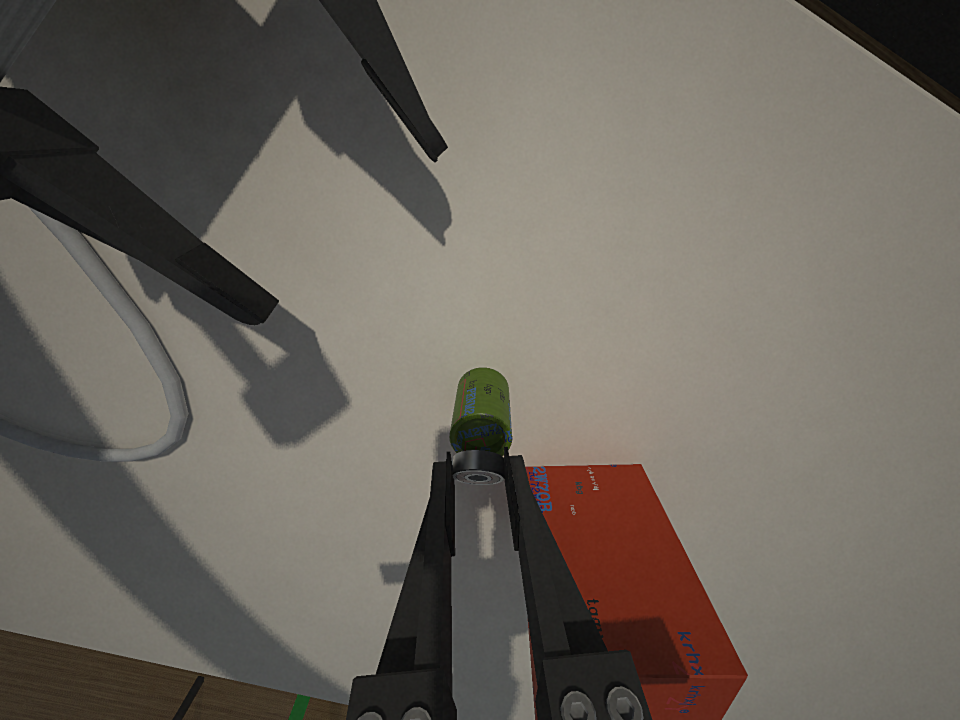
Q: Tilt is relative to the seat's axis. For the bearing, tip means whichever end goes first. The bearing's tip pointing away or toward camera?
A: toward
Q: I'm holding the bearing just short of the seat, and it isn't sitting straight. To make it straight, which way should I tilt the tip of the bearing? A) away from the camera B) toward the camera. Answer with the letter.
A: A
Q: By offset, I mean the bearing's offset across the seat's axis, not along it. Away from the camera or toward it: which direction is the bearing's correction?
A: Away from the camera.
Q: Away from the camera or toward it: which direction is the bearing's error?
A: Toward the camera.
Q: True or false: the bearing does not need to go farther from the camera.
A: False
